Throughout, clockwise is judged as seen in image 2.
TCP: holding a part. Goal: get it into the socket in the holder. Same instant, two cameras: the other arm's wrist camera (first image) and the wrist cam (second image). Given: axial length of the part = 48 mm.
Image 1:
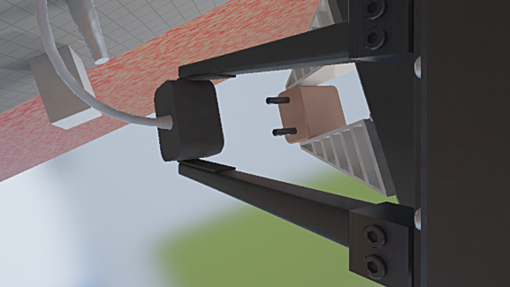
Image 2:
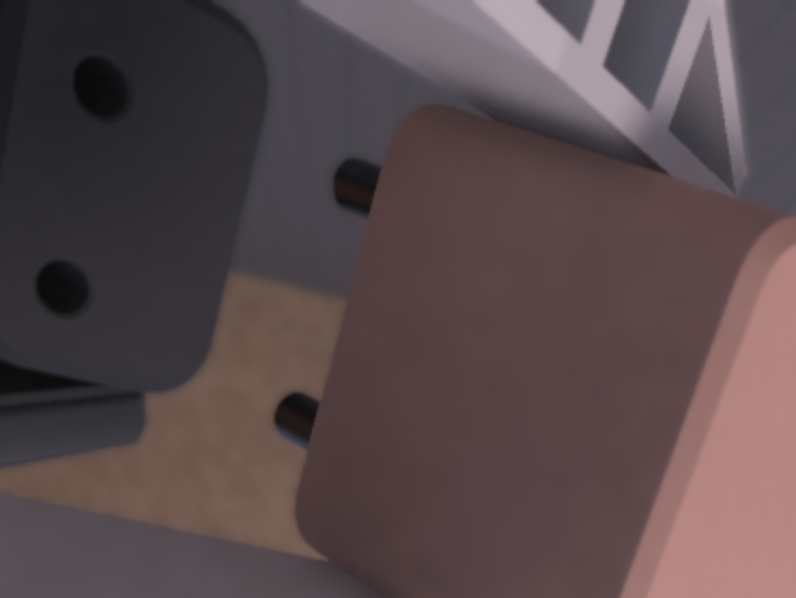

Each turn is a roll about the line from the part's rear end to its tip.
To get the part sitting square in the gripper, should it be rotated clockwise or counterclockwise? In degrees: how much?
clockwise, 2°
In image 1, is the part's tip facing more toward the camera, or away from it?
toward
